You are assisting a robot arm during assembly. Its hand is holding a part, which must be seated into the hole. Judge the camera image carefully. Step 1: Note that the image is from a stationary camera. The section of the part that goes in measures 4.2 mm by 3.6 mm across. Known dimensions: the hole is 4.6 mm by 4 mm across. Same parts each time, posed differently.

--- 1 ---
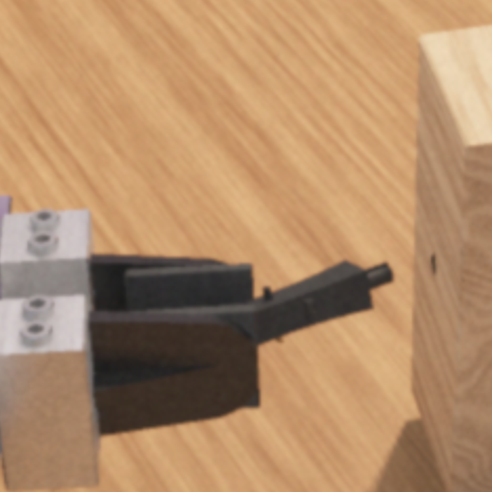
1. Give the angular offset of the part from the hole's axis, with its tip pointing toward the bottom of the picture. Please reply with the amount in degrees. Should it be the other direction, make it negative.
-11
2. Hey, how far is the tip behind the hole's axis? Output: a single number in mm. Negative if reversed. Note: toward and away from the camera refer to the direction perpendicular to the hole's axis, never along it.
3.0
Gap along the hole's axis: 7.9 mm

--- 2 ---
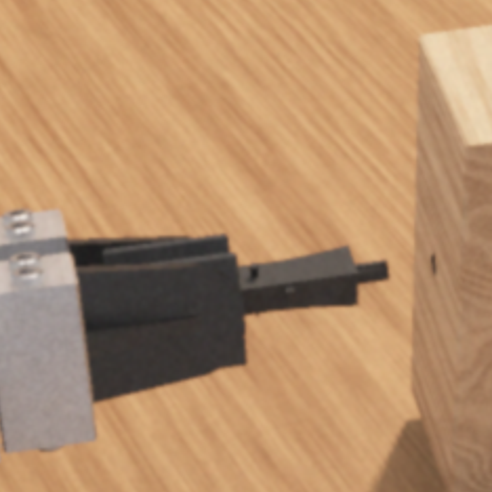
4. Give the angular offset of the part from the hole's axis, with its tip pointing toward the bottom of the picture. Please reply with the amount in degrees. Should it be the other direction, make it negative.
0
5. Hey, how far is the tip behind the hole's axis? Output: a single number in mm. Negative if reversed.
0.0
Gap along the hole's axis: 8.8 mm

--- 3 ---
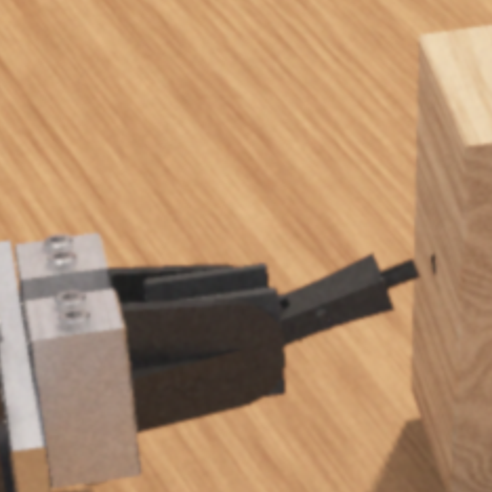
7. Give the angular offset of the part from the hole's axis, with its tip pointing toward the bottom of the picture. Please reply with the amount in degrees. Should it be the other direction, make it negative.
-13
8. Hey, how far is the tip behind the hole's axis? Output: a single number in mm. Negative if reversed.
-1.1
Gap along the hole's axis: 3.5 mm

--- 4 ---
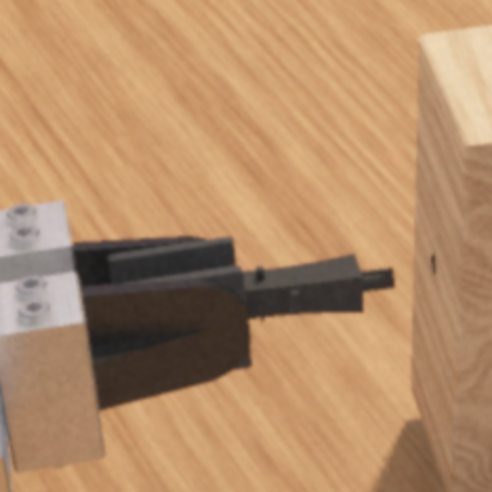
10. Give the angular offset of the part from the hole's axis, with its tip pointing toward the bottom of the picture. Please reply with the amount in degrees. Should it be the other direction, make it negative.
2
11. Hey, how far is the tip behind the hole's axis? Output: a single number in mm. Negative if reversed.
1.2
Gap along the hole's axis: 7.7 mm

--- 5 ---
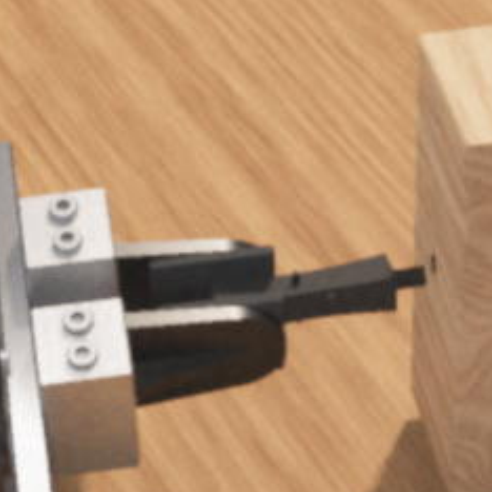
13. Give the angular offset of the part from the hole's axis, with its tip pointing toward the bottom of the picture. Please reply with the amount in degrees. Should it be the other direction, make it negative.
-1
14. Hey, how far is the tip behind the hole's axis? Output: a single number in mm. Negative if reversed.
9.4
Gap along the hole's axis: 0.2 mm

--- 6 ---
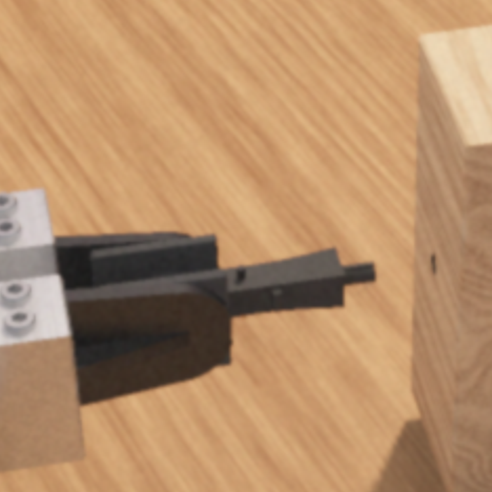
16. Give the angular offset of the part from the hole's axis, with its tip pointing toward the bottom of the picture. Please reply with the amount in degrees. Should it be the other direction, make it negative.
0
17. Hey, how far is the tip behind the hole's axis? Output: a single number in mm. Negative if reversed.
-0.1
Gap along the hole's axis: 11.3 mm

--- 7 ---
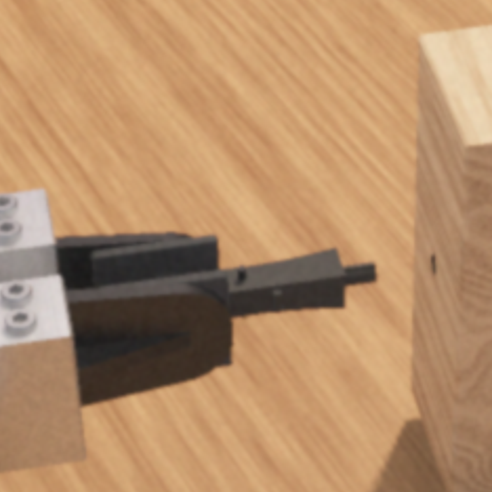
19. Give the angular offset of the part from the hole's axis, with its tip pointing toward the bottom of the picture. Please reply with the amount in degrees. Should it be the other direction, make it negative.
0
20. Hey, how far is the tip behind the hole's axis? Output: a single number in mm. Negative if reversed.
0.0
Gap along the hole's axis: 11.1 mm

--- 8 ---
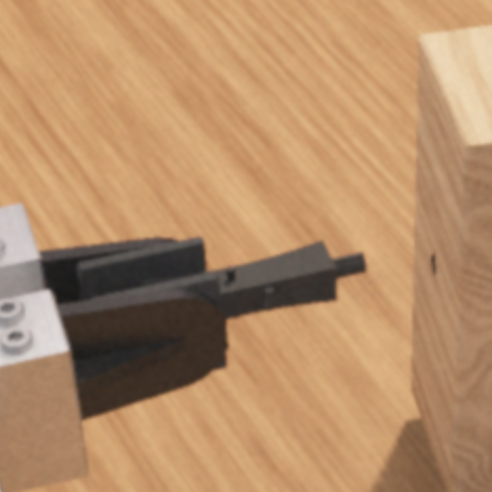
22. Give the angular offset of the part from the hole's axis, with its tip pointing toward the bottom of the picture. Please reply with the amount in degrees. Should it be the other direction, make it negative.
-4
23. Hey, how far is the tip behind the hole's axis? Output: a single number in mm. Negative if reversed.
-4.8
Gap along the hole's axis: 13.7 mm
